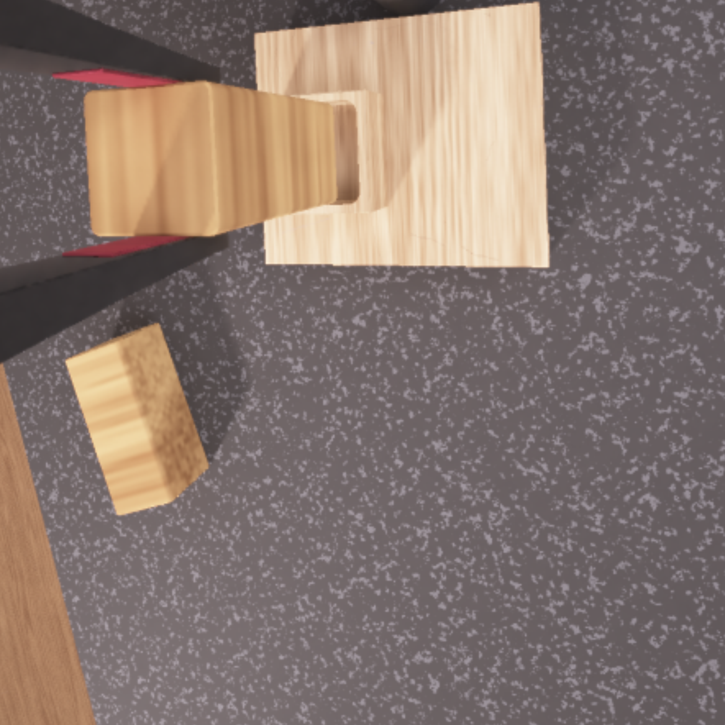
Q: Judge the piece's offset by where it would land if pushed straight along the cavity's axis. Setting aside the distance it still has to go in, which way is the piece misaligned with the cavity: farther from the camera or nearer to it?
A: Nearer

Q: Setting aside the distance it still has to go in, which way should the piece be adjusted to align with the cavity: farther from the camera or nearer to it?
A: Farther
